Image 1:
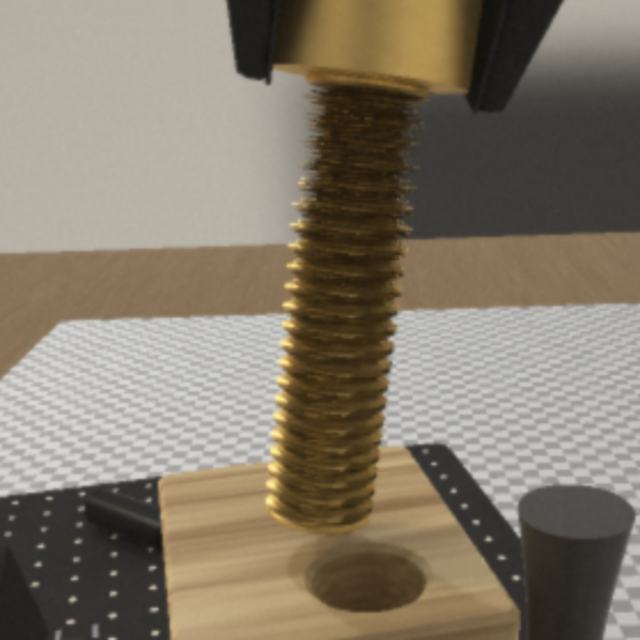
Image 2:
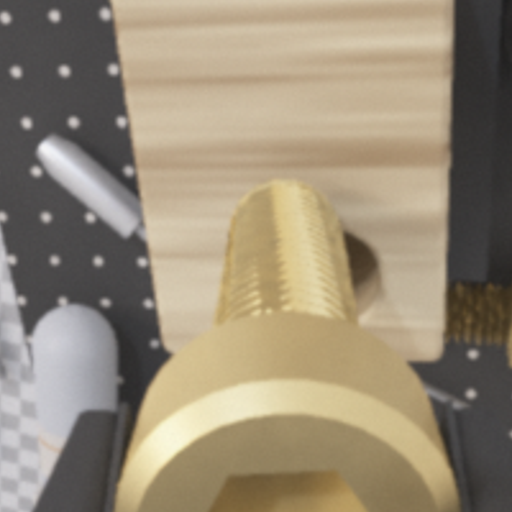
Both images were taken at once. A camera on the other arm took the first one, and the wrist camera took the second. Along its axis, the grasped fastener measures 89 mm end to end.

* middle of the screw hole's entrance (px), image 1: (368, 575)

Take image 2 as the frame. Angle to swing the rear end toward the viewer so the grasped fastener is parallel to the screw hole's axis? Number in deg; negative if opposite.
-7.5

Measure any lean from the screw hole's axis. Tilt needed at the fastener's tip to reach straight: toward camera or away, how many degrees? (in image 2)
Toward, 7.5°

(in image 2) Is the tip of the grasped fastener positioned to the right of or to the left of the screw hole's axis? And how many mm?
left, 10.3 mm

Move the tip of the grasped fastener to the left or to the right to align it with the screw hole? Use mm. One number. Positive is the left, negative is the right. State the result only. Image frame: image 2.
-10.3
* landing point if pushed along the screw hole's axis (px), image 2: (290, 218)
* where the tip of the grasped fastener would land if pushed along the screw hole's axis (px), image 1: (319, 546)

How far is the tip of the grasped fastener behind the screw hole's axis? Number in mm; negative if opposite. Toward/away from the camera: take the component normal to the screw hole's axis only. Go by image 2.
-9.3

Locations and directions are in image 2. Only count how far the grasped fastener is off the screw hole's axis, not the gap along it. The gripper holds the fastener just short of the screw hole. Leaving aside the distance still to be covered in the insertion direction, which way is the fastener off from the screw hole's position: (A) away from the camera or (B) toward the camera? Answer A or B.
B
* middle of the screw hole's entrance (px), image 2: (327, 280)
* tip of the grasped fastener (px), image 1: (318, 514)
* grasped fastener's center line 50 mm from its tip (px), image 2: (285, 355)

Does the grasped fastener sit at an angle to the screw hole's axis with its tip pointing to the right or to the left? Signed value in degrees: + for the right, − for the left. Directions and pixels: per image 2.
-7.9

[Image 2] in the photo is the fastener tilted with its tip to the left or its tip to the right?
left
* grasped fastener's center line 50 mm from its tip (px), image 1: (350, 230)
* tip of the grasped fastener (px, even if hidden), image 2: (284, 232)
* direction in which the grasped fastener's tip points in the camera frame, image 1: [-0.12, 0.93, 0.36]
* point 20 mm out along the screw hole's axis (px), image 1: (365, 472)
